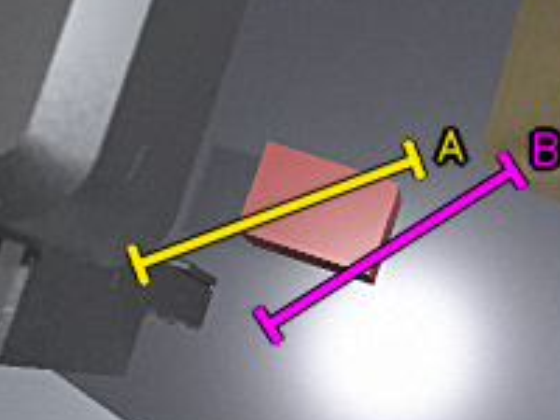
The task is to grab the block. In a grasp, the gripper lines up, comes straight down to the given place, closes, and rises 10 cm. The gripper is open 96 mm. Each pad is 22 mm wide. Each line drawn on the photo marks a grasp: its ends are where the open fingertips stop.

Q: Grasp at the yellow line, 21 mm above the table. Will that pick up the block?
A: Yes
